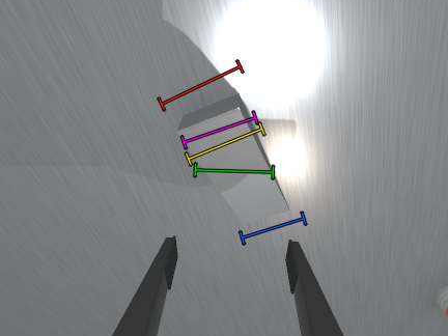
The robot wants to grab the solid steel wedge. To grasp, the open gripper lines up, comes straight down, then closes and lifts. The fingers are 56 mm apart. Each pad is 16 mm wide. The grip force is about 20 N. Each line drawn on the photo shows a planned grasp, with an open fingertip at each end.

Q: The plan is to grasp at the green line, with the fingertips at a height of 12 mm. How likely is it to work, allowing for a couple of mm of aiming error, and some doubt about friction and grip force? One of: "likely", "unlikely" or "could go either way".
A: unlikely
